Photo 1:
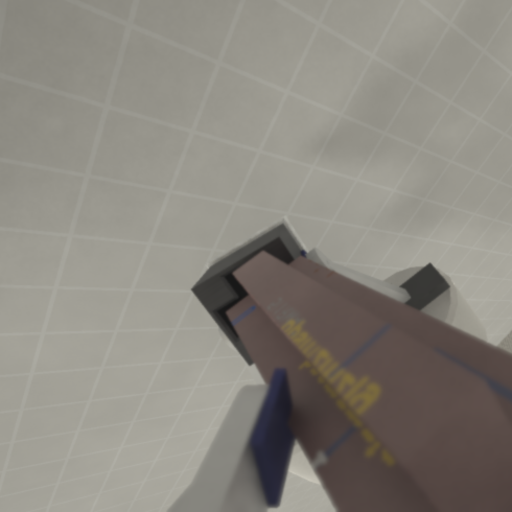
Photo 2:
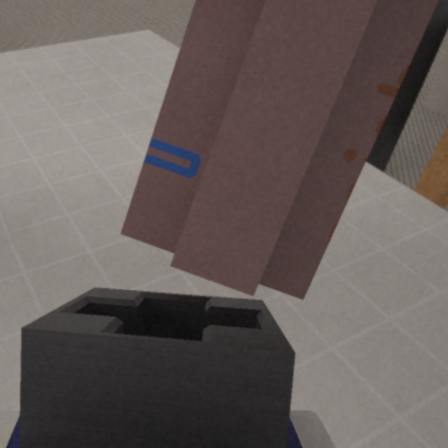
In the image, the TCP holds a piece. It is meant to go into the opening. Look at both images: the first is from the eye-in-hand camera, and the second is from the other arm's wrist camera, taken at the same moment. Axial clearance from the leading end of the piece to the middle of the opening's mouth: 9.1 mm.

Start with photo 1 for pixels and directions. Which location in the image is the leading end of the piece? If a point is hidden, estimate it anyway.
(274, 296)
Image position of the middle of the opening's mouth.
(263, 303)
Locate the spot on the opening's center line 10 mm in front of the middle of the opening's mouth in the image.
(261, 312)
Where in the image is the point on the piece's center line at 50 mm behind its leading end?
(326, 343)
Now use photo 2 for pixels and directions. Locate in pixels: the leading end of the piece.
(210, 259)
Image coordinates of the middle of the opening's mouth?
(167, 311)
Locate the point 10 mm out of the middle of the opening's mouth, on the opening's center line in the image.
(170, 252)
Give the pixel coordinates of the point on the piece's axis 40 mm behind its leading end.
(305, 10)
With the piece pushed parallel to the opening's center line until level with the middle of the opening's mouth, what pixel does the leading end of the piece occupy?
(207, 311)
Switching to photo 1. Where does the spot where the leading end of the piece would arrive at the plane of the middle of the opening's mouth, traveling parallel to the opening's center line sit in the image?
(276, 288)
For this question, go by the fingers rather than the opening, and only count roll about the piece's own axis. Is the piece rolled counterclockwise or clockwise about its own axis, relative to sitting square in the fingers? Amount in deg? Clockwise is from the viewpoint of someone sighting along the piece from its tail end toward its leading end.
counterclockwise, 32°
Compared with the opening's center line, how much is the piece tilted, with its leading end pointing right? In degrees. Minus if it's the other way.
-16
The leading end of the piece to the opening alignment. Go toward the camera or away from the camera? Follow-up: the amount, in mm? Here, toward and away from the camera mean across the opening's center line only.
away, 6 mm
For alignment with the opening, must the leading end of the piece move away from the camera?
yes
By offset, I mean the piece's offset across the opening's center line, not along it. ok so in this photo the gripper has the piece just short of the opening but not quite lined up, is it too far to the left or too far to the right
too far to the right
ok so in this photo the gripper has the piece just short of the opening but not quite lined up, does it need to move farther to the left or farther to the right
farther to the left
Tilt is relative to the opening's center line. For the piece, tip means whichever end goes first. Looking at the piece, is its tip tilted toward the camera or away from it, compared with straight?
away
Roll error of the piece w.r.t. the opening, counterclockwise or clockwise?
counterclockwise
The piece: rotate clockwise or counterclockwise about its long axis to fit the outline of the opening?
clockwise
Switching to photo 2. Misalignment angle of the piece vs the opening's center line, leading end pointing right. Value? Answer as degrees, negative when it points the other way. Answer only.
-16
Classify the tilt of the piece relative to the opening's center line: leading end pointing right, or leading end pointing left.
left
